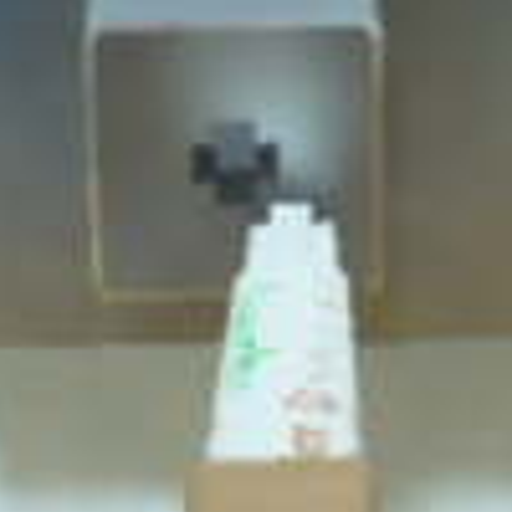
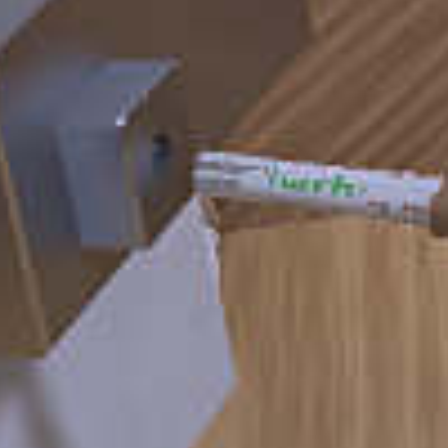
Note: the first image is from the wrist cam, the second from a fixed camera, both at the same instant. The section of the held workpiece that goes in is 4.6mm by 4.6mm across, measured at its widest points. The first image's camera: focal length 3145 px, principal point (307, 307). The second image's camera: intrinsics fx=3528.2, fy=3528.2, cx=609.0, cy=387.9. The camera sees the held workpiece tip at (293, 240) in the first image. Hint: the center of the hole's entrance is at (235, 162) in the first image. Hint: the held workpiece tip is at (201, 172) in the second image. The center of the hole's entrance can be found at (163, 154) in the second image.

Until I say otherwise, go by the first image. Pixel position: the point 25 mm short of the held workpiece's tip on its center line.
(283, 457)
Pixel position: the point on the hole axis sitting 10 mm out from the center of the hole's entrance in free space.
(236, 222)
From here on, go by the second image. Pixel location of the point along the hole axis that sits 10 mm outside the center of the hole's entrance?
(245, 156)
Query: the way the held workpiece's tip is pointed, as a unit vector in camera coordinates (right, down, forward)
[-0.94, -0.13, 0.30]
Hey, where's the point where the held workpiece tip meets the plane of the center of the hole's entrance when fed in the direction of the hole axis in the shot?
(180, 172)
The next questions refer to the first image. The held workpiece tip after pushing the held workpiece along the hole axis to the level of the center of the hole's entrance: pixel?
(292, 225)
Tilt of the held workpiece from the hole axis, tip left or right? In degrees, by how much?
Right, 2°
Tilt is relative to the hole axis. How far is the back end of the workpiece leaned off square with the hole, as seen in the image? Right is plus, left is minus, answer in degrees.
-2°
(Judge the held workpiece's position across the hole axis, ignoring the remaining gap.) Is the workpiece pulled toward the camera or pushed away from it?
pushed
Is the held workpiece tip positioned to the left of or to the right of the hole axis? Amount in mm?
Right, 3 mm
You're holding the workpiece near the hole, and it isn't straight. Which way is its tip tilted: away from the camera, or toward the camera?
toward
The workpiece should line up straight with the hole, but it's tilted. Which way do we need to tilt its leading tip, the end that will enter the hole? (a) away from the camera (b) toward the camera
a
